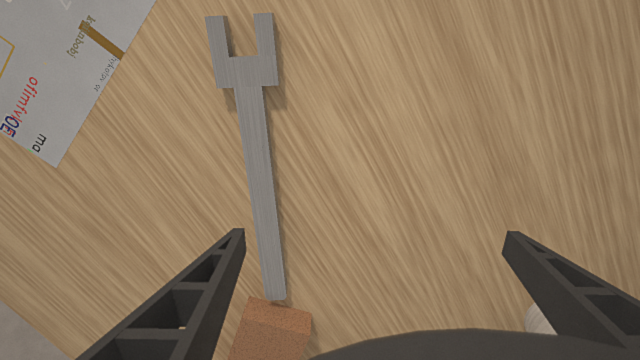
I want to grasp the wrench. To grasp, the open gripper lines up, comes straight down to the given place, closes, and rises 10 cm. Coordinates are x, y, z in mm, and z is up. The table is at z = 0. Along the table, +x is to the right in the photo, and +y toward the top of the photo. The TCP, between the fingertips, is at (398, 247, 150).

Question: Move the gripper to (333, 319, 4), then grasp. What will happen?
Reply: It swings in the fingers, since they grip too far from its center of mass.
